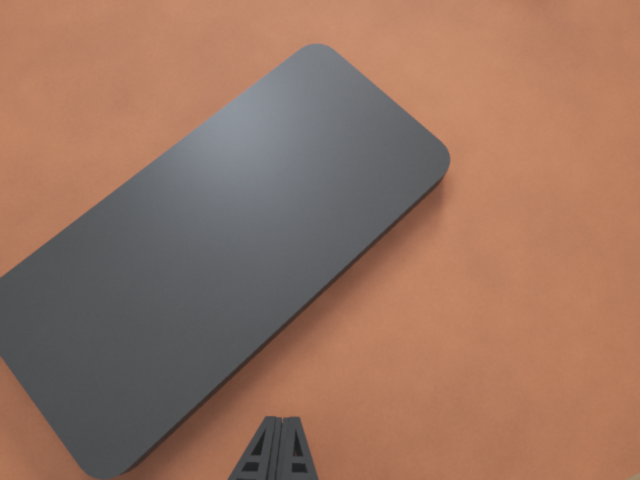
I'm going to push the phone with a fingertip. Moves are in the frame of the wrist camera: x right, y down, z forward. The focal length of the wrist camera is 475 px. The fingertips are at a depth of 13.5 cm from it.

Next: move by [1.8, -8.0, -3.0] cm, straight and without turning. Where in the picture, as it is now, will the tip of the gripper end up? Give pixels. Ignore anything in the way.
[355, 117]

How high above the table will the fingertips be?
5.8 cm

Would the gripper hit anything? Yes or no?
No

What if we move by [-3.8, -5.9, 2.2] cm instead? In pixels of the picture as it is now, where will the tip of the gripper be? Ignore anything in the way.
[173, 220]

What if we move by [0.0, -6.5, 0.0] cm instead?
[282, 197]

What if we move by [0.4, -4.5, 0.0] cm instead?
[295, 267]
